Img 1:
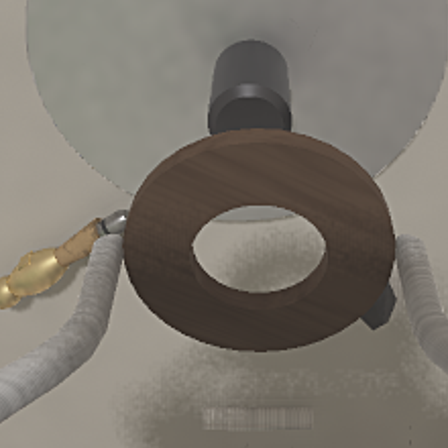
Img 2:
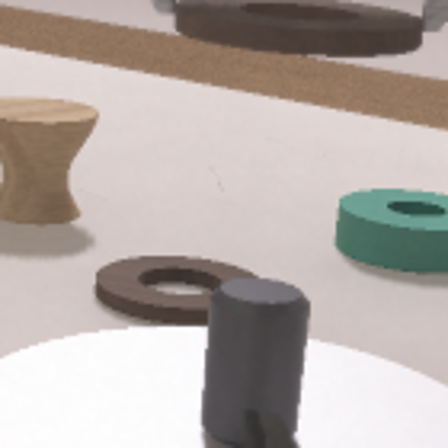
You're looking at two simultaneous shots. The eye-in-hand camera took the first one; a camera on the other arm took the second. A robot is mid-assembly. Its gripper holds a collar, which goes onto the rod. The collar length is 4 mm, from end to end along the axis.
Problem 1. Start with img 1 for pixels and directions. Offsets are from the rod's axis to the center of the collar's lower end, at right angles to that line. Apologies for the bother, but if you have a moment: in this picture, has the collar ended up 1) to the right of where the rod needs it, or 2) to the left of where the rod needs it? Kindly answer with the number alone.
1

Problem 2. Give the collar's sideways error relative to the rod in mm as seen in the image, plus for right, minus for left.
+2.1 mm

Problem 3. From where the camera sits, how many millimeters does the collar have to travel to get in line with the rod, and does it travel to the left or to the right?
2.1 mm, to the left

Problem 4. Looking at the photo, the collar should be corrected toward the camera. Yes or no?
No
